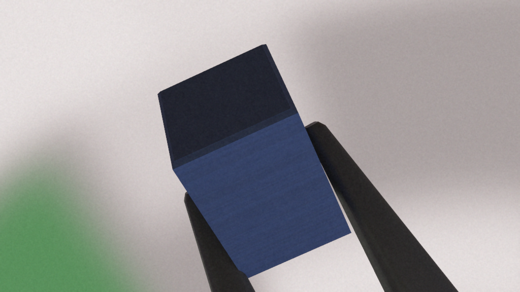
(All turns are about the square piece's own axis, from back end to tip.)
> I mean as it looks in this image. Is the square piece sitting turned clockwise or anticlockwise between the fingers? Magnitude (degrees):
13° clockwise
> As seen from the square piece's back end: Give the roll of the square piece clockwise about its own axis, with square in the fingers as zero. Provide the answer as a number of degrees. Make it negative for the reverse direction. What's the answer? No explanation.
-13
